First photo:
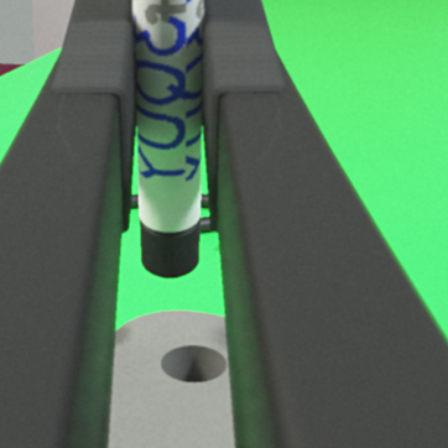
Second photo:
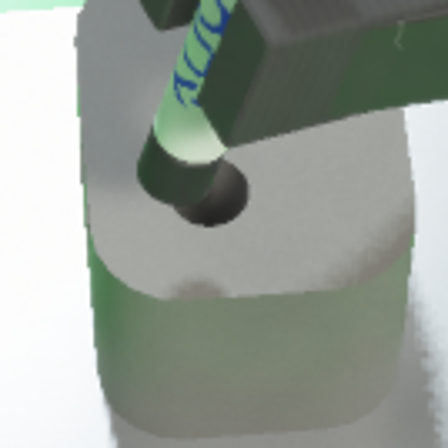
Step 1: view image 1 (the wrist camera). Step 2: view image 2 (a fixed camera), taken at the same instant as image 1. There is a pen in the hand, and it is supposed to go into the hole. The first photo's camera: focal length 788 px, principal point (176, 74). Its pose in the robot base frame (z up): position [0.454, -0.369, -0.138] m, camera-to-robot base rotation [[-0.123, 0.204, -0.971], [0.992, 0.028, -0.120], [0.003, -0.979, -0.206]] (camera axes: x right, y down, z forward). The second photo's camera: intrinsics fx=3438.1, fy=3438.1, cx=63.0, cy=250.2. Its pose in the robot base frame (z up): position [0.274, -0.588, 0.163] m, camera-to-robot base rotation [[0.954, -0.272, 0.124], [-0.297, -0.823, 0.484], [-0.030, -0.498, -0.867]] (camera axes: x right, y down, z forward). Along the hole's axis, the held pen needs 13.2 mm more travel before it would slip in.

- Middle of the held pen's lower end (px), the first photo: (170, 263)
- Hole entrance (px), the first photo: (193, 363)
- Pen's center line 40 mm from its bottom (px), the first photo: (168, 31)
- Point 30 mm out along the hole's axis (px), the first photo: (195, 176)
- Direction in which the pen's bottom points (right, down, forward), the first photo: [0.00, 0.89, 0.46]
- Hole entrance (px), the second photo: (209, 192)
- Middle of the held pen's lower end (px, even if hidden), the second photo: (171, 180)
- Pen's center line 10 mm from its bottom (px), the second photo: (192, 130)
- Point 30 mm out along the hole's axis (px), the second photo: (211, 61)
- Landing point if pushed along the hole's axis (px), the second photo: (172, 235)
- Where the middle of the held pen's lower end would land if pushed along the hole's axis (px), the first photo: (170, 339)
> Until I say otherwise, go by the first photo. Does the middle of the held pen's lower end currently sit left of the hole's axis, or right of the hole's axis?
Left
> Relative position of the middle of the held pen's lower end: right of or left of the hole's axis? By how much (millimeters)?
Left, 3.7 mm
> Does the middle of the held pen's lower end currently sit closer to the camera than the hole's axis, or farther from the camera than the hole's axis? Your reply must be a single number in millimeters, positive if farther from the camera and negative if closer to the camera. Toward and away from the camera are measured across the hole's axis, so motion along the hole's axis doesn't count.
6.8
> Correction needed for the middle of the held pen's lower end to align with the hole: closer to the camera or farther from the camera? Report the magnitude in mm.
Closer, 6.8 mm
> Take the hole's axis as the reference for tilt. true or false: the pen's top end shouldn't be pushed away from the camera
false
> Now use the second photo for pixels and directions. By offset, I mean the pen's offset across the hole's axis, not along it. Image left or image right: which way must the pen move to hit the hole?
Image right
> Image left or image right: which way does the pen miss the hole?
Image left
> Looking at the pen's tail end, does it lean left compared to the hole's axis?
No
